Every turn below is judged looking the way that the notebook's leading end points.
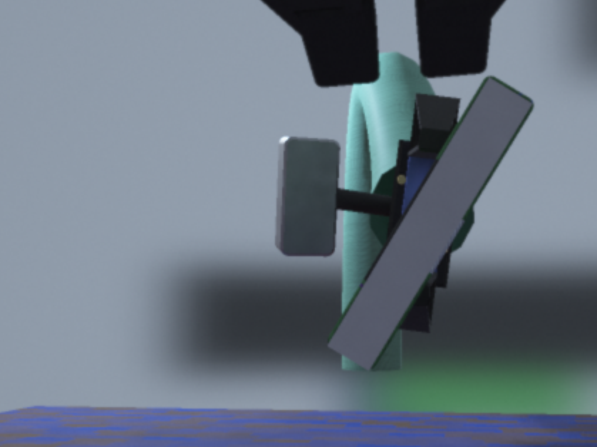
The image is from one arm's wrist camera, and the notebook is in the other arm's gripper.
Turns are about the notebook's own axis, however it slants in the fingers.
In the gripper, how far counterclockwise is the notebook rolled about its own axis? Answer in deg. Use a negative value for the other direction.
24
